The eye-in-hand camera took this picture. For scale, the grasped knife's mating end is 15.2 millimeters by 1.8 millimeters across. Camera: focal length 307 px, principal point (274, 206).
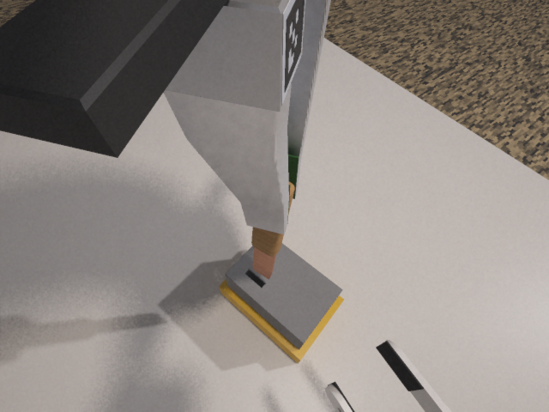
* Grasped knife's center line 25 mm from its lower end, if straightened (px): (261, 260)
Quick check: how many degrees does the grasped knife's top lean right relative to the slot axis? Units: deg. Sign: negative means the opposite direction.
4
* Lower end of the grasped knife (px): (261, 274)
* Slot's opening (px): (254, 278)
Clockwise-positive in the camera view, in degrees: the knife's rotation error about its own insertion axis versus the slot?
-9°
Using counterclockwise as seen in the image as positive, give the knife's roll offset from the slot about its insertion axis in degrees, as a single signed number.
9
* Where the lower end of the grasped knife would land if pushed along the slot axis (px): (261, 282)
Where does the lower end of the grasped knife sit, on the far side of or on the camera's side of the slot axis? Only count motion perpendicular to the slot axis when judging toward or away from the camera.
Camera's side
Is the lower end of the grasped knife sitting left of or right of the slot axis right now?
Right
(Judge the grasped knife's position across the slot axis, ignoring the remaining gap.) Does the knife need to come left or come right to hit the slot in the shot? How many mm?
Left, 5.1 mm
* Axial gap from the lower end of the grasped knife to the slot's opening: 17.3 mm
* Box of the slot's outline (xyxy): [244, 269, 265, 287]
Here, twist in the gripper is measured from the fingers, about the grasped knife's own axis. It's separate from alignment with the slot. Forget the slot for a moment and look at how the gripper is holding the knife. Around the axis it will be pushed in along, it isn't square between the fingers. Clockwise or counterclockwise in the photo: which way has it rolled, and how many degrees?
clockwise, 16 degrees
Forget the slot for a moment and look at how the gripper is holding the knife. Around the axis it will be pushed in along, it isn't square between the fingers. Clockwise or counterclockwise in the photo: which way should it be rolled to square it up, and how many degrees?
counterclockwise, 16 degrees
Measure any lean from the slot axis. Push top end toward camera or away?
toward
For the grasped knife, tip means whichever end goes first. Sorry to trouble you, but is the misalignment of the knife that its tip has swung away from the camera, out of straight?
No
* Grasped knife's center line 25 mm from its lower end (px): (264, 258)
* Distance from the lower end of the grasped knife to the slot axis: 6.3 mm
